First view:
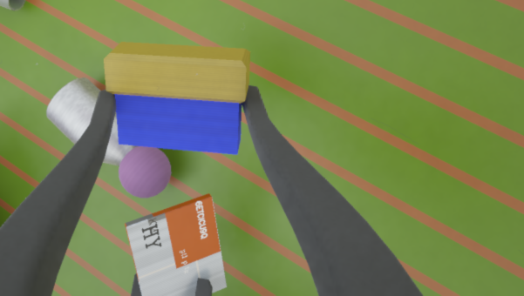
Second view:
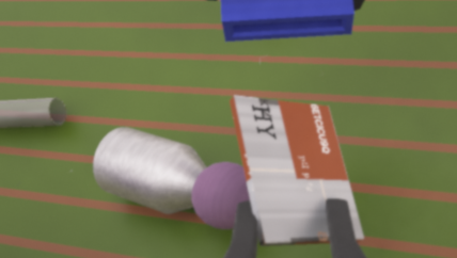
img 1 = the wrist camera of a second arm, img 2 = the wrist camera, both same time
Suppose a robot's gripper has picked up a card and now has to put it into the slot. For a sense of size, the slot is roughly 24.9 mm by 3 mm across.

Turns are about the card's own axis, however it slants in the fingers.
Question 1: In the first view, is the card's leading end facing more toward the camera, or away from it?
toward
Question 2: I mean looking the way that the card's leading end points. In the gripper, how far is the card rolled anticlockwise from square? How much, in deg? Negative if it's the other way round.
-32
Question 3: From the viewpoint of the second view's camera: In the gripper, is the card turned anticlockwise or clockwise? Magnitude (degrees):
clockwise, 32 degrees
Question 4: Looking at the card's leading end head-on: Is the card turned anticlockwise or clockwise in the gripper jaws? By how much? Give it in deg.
anticlockwise, 32 degrees
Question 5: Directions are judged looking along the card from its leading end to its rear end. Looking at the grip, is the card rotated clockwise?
no
